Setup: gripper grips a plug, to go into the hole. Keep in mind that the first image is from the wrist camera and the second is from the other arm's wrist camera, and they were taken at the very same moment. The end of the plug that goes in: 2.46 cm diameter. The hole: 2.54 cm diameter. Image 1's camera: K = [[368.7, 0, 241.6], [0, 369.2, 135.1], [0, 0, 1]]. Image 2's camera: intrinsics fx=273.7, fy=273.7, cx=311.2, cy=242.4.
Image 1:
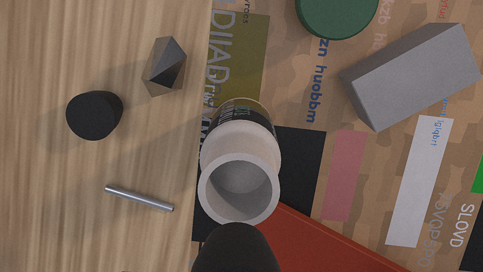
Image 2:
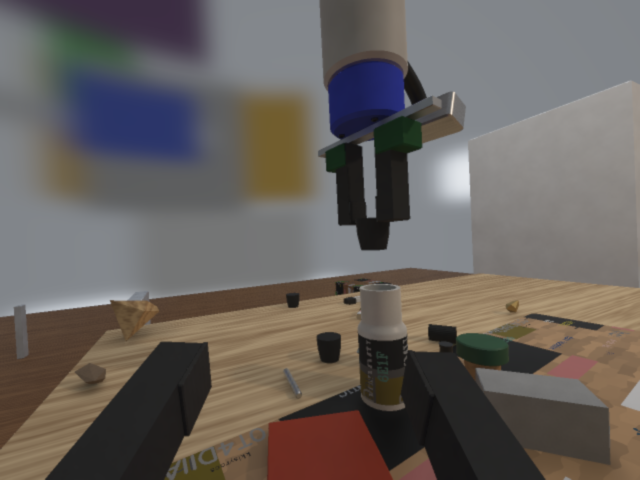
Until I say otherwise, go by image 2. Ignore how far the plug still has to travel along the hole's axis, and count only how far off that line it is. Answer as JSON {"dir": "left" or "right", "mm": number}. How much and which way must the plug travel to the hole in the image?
{"dir": "right", "mm": 3.2}

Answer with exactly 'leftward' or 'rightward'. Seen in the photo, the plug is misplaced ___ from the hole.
leftward

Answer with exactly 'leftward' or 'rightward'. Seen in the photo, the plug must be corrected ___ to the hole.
rightward

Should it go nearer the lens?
No

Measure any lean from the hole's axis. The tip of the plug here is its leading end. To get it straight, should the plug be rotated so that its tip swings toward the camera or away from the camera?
Toward the camera
